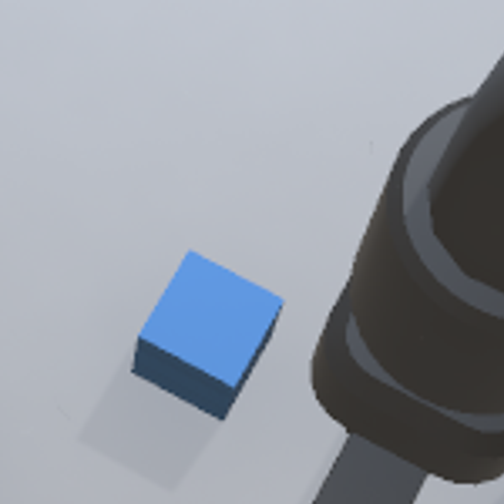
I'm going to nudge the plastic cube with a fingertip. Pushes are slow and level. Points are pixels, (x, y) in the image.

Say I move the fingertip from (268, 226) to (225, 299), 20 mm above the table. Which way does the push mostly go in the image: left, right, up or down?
down

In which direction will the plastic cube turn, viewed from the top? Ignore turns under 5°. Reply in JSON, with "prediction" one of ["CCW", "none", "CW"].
{"prediction": "none"}
